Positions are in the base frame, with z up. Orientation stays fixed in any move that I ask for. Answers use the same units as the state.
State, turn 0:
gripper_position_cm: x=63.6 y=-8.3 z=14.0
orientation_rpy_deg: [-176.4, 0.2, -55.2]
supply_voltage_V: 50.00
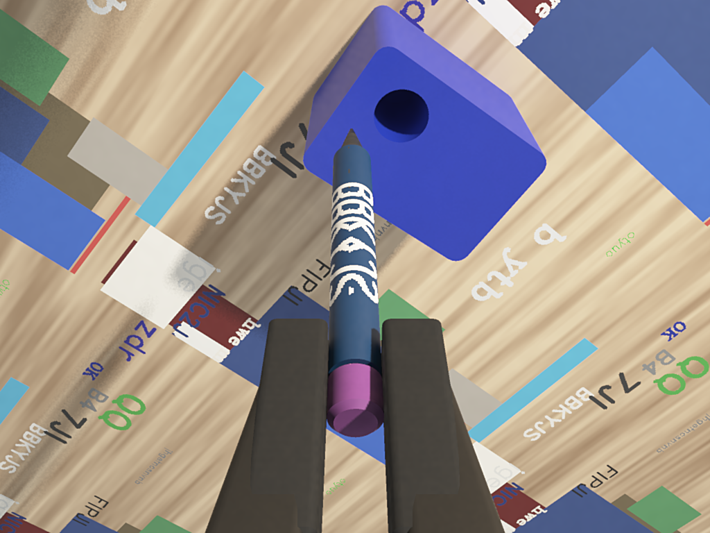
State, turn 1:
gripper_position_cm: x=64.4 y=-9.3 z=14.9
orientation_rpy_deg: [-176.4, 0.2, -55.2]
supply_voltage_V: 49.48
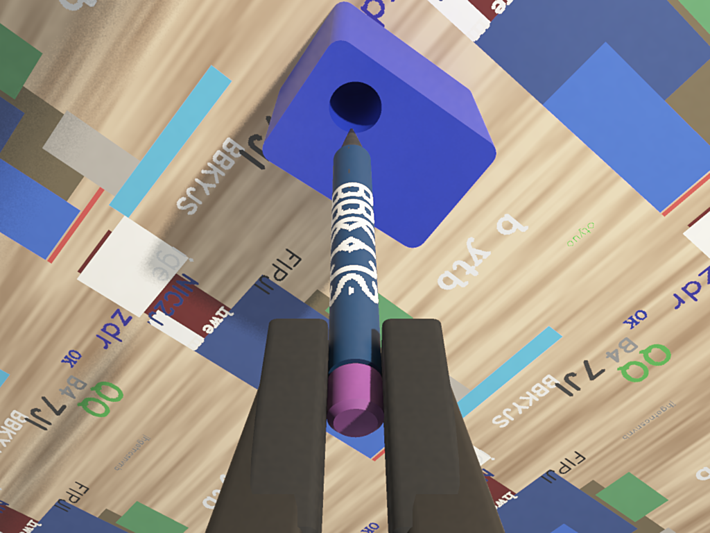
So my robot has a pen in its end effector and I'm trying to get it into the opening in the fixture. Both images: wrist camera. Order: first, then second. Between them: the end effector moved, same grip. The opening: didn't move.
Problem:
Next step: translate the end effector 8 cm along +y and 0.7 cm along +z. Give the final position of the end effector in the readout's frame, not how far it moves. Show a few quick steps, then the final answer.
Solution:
Now at x=64.4 y=-9.3 z=14.9
Move by x=0.0 y=8.0 z=0.7
x: 64.4 + 0.0 = 64.4
y: -9.3 + 8.0 = -1.3
z: 14.9 + 0.7 = 15.6
Answer: x=64.4 y=-1.3 z=15.6
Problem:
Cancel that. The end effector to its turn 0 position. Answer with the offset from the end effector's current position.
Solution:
x=-0.8 y=1.0 z=-0.9
